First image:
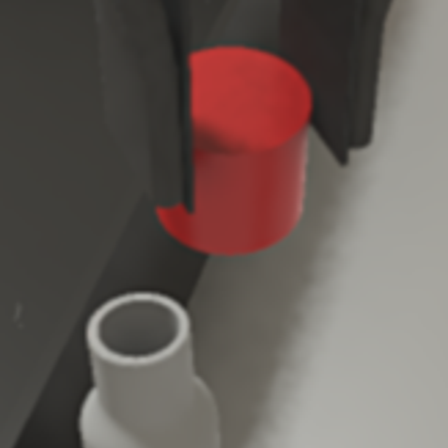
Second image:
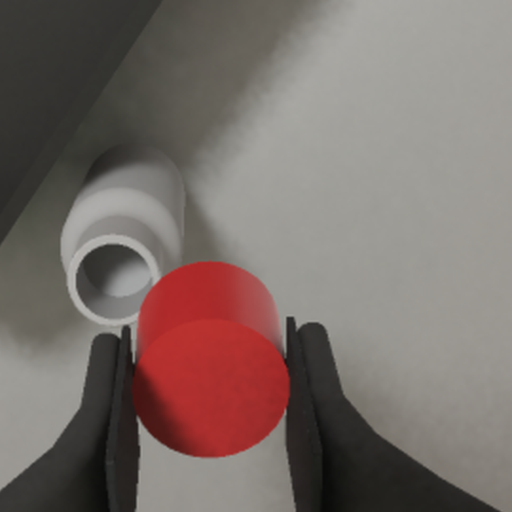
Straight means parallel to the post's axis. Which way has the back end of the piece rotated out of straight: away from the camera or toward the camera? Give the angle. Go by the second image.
Away from the camera, 7.0°

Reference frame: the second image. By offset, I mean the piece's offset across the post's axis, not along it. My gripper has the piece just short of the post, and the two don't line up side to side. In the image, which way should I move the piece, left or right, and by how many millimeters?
Left, 12.9 mm

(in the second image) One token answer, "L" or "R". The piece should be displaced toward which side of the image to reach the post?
L

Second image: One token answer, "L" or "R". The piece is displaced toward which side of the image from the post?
R
